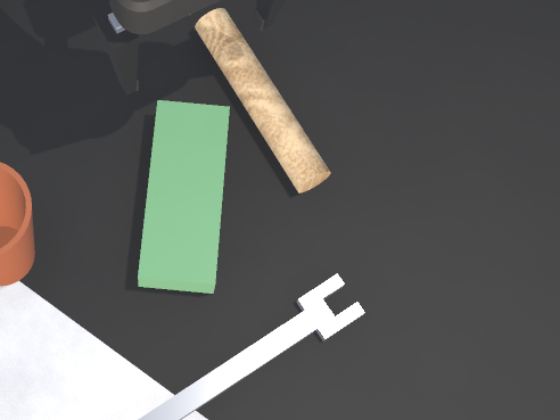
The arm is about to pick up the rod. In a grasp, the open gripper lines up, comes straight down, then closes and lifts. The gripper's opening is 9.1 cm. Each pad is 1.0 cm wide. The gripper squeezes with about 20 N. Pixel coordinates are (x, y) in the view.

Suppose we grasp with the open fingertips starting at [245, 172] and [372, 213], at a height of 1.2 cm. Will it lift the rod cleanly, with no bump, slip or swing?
No.
